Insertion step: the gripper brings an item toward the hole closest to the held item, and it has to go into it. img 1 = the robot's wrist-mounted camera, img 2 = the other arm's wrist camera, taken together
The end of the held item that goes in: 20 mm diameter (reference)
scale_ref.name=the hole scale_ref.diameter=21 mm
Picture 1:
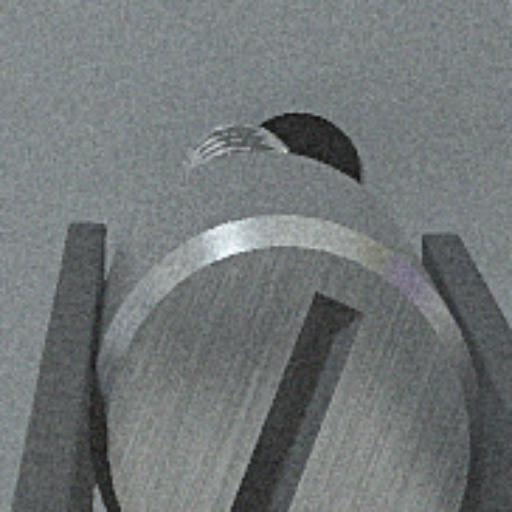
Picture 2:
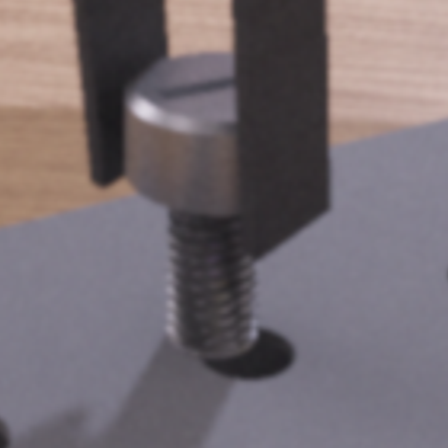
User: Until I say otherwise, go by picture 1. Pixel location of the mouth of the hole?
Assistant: [298, 181]
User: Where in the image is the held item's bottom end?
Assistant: [239, 184]
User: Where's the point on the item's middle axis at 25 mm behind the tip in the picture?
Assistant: [253, 258]
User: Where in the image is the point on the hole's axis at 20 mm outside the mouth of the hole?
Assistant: [319, 237]
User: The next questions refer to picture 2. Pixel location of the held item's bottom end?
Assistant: [211, 336]
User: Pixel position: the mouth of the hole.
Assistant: [246, 352]
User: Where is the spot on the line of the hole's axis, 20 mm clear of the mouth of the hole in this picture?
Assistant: [250, 272]
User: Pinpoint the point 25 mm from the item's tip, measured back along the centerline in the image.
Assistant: [214, 236]
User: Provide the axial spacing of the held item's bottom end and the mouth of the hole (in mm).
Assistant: 0.2
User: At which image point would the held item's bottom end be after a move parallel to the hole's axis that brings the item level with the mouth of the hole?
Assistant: [211, 336]
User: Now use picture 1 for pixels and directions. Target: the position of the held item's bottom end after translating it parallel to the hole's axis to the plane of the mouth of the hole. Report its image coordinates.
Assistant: [239, 183]
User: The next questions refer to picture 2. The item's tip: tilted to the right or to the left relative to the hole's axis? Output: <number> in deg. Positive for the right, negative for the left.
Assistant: 0
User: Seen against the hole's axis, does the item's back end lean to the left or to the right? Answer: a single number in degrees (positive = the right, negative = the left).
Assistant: 0
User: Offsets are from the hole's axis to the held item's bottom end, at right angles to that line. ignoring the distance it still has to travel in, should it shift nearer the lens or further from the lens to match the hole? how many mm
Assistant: nearer the lens, 5.5 mm
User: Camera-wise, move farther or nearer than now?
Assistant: Nearer
